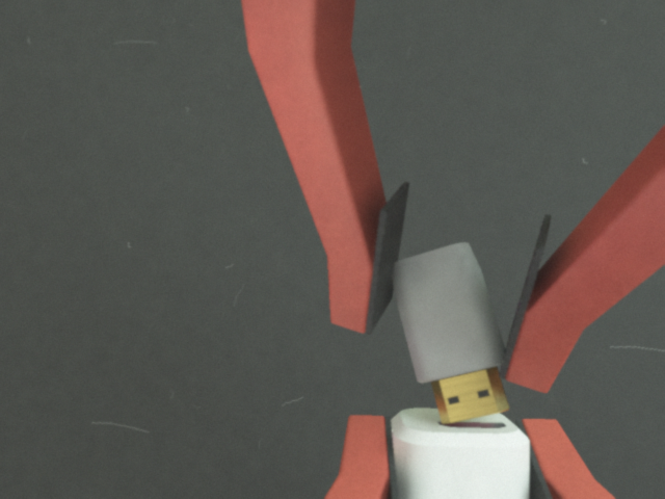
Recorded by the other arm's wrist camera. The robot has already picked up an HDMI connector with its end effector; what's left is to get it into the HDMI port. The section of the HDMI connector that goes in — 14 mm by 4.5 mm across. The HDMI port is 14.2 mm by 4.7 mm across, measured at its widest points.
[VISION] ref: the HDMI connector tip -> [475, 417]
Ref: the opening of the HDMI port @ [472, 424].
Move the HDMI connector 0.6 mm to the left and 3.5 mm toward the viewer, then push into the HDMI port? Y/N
No. That move goes the wrong way. Tilt the HDMI connector's back end 16° to the right and 8° toward the viewer, pivoting on its tip. Turn it 17° anticlockwise, as seen from its back end. Move the HDMI connector 0.6 mm to the left and 3.5 mm away from the viewer. Then guide it straight in.
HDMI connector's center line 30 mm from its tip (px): [435, 277]
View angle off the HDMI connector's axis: 85°
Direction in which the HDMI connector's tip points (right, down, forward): [0.23, 0.94, -0.24]
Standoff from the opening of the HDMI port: 2.5 mm
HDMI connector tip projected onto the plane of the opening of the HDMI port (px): [475, 429]
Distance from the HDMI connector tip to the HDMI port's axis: 3.5 mm
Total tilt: 18°
